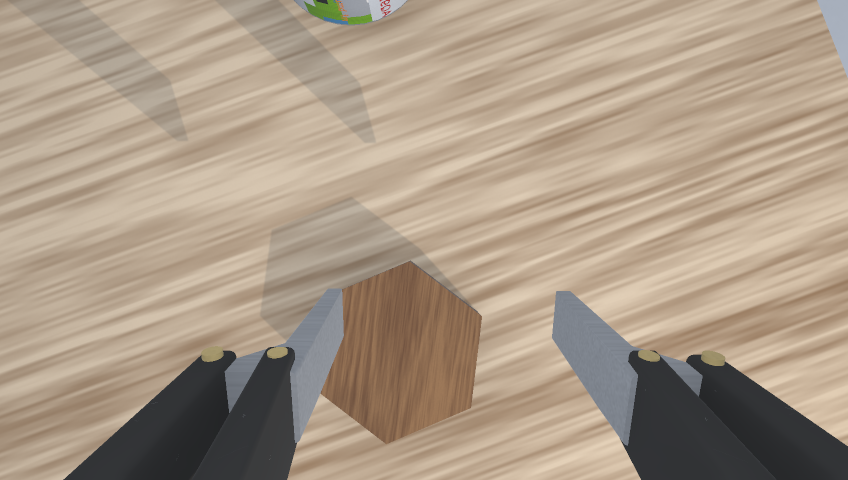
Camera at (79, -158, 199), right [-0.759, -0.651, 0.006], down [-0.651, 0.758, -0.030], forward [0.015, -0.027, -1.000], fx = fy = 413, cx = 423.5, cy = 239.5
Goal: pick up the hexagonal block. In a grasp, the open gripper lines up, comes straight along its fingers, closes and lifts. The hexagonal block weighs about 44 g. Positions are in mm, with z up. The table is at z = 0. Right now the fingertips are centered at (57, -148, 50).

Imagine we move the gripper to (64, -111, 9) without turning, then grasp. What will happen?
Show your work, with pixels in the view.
Open fingertips: (295, 351) and (461, 353)
Their height above the table: 9 mm
Way in: a finger hits the hexagonal block at (473, 386).
Answer: A finger hits the hexagonal block on the way in.
